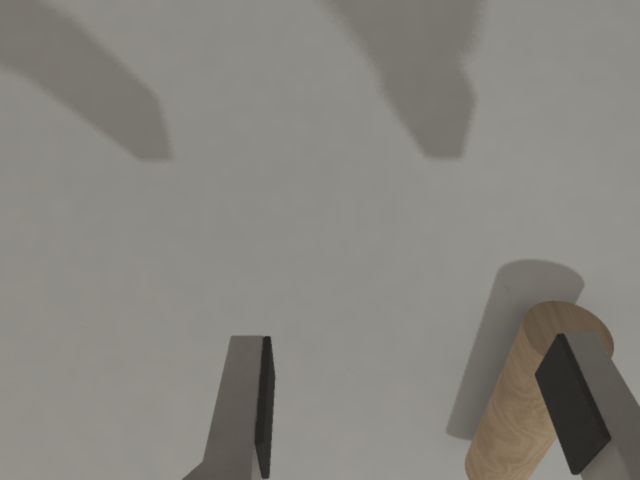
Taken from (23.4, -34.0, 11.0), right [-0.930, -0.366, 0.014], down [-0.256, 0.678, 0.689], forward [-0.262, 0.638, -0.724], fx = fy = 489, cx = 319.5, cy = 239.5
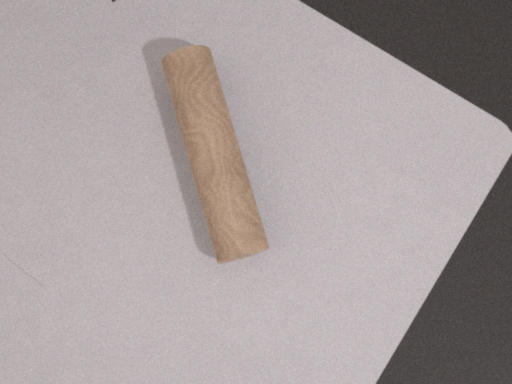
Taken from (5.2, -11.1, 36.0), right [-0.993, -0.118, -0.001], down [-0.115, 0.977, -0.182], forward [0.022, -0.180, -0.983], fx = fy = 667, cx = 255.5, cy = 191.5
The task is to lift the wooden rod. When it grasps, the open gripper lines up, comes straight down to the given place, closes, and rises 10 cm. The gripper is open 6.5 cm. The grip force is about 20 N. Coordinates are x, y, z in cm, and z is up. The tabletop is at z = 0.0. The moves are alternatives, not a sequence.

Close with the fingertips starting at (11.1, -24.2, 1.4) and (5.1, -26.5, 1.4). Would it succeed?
No

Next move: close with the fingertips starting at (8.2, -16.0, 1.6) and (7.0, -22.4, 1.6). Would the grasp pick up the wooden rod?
No

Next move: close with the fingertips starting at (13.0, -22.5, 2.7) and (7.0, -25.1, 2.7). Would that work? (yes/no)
no

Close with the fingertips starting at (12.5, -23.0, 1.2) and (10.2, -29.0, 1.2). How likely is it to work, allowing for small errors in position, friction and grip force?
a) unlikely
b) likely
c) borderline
a

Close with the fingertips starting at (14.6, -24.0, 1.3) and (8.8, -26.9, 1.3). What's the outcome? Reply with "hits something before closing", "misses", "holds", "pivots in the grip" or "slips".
misses
